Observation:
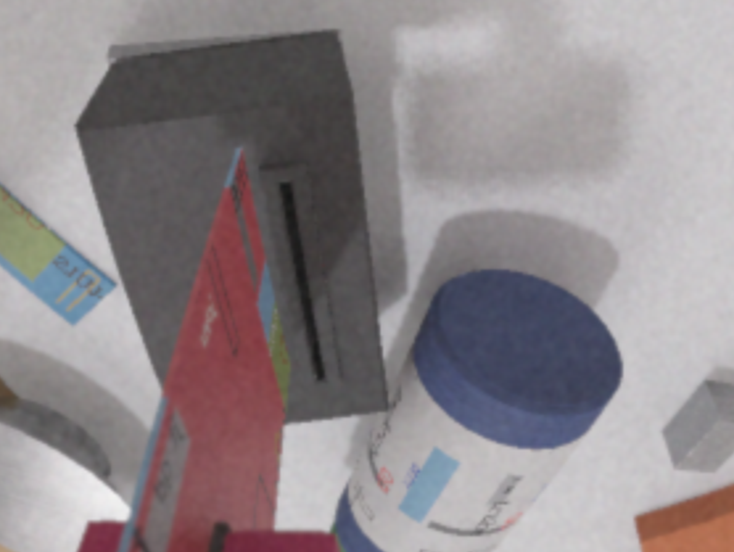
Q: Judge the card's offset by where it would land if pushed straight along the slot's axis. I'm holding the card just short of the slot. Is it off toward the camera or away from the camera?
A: It's off toward the camera.
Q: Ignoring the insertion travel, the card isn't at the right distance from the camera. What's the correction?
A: Move it farther from the camera.
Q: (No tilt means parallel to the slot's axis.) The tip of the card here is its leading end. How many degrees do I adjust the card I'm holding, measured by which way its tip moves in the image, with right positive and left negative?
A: -6°
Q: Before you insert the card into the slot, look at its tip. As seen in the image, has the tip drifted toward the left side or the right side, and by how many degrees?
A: The right side, 6 degrees
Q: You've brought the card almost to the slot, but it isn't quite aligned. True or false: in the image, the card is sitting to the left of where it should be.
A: True
